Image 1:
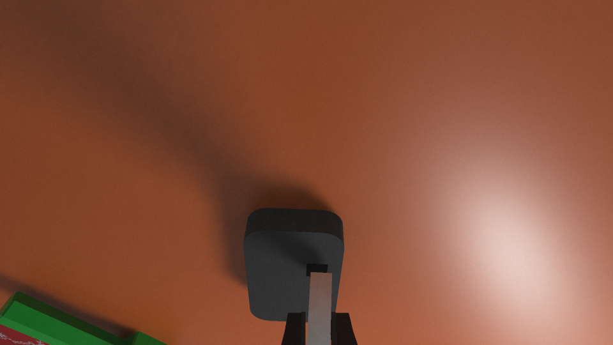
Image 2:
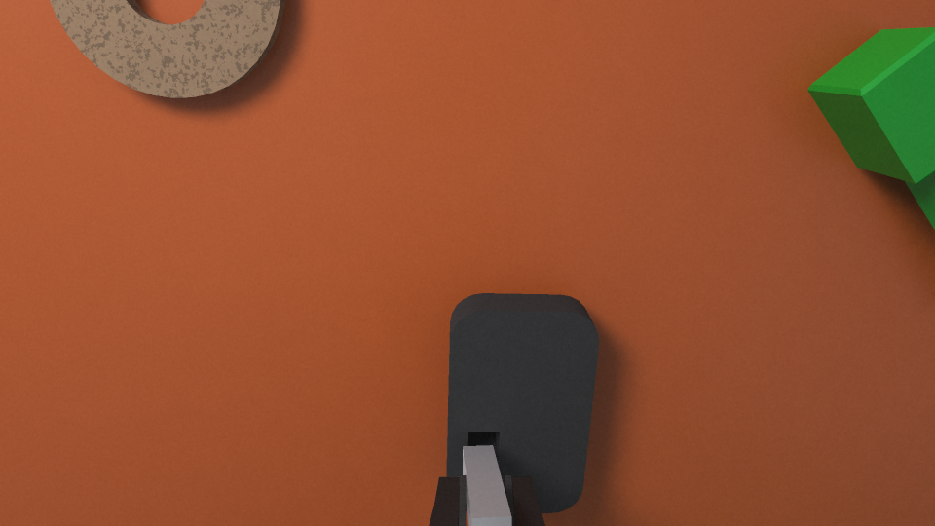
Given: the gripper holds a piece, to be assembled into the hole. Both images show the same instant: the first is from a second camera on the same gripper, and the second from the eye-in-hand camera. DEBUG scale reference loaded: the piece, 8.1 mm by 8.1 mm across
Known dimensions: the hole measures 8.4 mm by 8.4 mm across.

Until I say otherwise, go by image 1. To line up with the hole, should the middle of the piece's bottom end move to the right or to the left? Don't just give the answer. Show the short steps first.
Tip at [321, 276], hole at [316, 270]
Gap along the axis ≈ 4.2 mm
Pushed straight in, it lands at [321, 267]
Its miss has a component of 4.4 px to the right
Scale that way ≈ 2.52 px/mm
Offset = 4.4 / 2.52 = 1.7 mm
Final answer: Left

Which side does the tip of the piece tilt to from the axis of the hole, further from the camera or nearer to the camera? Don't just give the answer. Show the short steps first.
If it were straight, the piece would be seen about 55° from end-on
It's seen about 68° from end-on
Its tail end leans 68 - 55 = 13° further from the camera, so its tip points nearer to the camera
Final answer: Nearer

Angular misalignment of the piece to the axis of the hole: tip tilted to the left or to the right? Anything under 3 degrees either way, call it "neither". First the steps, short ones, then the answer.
Tip at [321, 276]
20 mm back along its center line: [319, 330]
If it were straight, that would be at [321, 324]
The difference has a component of 2.2 px to the left
At about 2.82 px/mm, that's 2.2 / 2.82 = 0.8 mm
Its tail end leans asin(0.8 / 20) = 2° that way, so its tip points to the right
Final answer: neither

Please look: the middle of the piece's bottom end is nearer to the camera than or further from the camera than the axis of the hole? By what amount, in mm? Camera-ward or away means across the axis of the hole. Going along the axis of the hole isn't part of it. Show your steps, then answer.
Image 1: tip at [321, 276], hole at [316, 270]
Image 2: tip at [477, 460], hole at [483, 445]
Let g be the gap along the axis, d the offset away from image 1's camera, and s the offset to the right in image 1
s ≈ 1.7 mm
In image 1 it looks 2.3 mm out along the axis: 0.81 g + 0.59 d = 2.3
In image 2 it looks 3.8 mm out along the axis: 0.58 g - 0.81 d - 0.05 s = 3.8
Solving: g = 4.2 mm, d = -1.8 mm
Final answer: 1.8 mm nearer

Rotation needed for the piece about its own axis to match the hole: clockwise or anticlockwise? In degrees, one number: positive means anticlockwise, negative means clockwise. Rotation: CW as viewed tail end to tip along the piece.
-2

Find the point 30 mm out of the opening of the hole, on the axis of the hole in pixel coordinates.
[316, 343]

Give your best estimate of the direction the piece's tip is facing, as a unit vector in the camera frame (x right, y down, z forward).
[0.06, -0.81, 0.59]

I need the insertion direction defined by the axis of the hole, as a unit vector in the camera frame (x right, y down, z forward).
[0.03, -0.65, 0.76]

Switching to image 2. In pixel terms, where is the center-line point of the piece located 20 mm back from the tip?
[484, 495]

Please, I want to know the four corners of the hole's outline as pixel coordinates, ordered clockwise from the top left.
[468, 431], [499, 432], [498, 458], [467, 457]

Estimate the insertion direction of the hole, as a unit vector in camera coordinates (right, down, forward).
[-0.03, -0.33, 0.95]

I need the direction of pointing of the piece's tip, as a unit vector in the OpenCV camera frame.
[-0.06, -0.09, 0.99]

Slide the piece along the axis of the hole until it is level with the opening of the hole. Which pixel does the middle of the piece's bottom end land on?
[477, 450]

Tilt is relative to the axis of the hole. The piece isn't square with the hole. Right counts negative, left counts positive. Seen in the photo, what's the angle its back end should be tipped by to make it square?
3°

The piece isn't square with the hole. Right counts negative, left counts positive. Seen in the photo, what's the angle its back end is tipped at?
-3°
